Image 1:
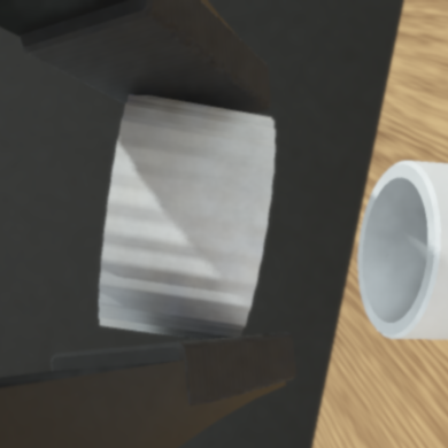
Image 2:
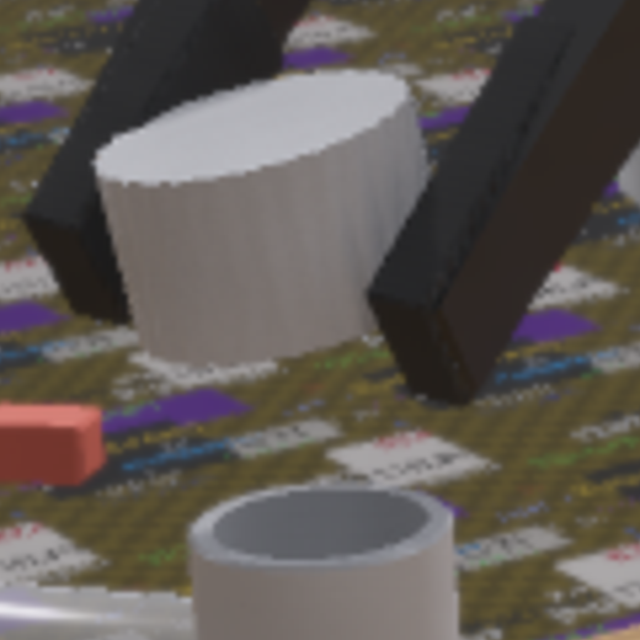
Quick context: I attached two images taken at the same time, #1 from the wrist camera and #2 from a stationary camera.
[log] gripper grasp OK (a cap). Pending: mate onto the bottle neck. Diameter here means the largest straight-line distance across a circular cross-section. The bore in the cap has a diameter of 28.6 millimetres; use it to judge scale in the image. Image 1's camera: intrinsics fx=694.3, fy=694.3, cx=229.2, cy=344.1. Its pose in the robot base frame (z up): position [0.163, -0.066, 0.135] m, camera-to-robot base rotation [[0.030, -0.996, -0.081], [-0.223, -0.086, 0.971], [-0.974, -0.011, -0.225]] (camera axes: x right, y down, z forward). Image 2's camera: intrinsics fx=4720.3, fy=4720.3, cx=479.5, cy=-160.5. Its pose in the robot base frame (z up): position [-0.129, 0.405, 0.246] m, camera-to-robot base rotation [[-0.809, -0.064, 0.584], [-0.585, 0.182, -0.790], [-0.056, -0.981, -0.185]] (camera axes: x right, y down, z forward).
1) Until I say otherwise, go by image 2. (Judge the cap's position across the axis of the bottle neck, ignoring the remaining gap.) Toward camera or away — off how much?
1 mm away from the camera.

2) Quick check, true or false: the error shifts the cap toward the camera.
False

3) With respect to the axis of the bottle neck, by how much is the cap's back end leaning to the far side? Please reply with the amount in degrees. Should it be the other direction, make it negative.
-1.3

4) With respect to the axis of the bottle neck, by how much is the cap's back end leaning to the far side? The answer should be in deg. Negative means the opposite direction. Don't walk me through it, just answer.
-1.3

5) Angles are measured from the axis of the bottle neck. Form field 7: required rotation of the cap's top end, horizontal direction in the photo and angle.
Right, 9.8°

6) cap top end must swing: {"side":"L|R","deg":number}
{"side":"R","deg":9.8}

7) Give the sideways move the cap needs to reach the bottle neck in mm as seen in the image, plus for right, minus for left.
+1 mm
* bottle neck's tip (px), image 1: (391, 251)
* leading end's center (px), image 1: (250, 233)
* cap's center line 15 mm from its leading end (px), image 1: (150, 217)
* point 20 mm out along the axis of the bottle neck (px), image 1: (270, 245)
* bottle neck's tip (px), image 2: (320, 523)
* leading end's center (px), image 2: (296, 305)
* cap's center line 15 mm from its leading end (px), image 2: (263, 171)
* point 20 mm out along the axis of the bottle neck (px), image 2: (308, 339)
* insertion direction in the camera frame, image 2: [0.06, 0.98, 0.19]
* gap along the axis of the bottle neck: 23 mm
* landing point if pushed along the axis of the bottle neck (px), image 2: (310, 519)
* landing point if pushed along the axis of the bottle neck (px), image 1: (393, 240)
